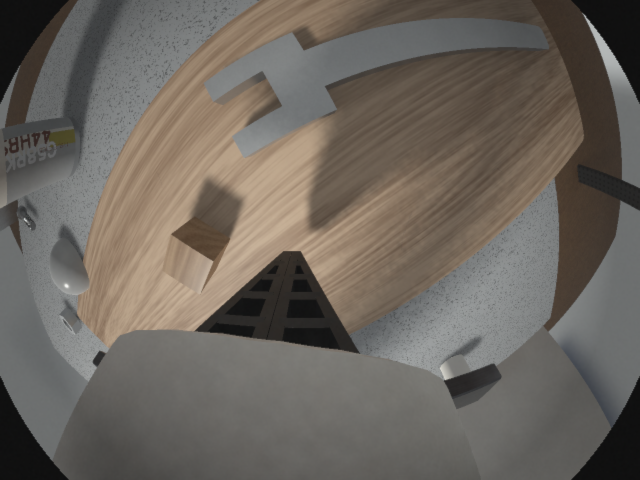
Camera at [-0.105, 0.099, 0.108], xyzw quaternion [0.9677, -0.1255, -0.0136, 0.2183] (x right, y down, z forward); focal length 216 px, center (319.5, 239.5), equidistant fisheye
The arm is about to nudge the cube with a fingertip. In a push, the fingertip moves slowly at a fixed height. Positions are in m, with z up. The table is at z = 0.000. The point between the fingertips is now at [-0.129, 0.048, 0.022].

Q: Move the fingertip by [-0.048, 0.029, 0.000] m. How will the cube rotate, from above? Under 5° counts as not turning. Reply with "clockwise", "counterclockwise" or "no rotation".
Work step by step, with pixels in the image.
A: The push goes from [293, 267] to [185, 237].
In the image, it goes mostly left.
The center of mass is at [196, 254]. Projected to the push's height, it's at [189, 262].
The push's line passes above the center of mass.
Pushing left, above the center of mass, turns it counterclockwise.
Answer: counterclockwise

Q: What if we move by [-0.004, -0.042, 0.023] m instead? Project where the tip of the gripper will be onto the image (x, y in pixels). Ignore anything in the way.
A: [309, 359]
